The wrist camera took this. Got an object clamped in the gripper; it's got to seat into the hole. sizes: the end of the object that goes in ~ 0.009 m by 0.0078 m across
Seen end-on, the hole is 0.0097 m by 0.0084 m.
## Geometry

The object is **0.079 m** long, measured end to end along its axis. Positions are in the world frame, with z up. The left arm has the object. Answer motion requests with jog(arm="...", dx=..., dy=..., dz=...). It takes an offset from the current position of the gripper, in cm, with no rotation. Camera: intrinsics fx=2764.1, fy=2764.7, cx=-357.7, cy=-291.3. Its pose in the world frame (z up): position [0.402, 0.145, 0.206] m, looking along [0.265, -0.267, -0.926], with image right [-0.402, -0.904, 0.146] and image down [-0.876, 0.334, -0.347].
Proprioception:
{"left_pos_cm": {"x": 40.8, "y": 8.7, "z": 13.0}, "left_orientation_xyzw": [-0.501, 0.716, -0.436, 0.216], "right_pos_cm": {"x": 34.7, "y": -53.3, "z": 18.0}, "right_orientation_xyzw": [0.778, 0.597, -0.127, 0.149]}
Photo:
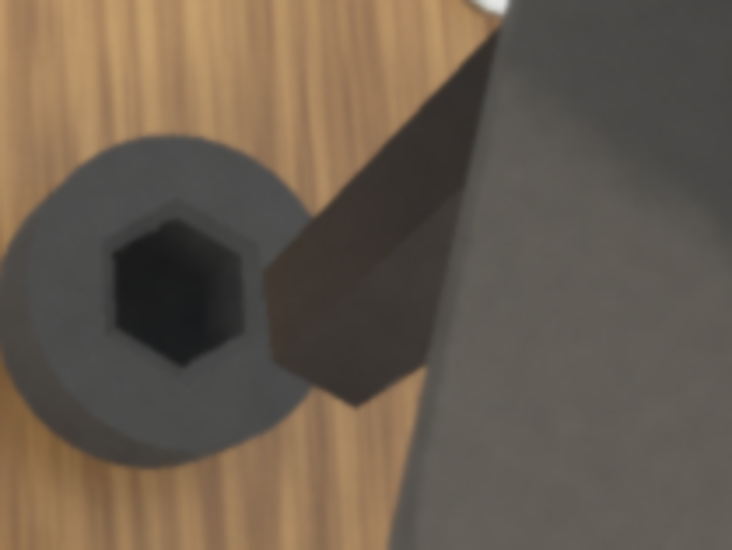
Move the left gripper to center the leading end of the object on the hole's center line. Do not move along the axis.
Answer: jog(arm="left", dx=0.6, dy=-0.5, dz=0.0)
